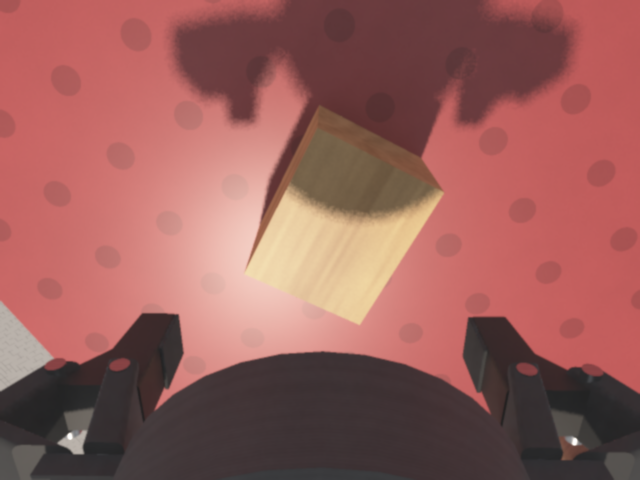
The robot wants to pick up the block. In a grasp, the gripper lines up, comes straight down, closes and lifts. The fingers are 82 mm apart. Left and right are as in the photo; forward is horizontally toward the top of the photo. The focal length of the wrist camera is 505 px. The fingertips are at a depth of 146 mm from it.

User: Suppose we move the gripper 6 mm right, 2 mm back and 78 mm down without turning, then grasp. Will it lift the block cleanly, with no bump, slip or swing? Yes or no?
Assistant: Yes

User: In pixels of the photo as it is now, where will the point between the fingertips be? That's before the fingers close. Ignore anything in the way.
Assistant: (337, 235)

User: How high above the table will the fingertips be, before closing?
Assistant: 20 mm

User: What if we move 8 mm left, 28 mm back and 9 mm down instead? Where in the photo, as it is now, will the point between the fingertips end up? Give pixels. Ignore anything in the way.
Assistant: (297, 390)

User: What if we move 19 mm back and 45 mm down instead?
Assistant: (323, 307)
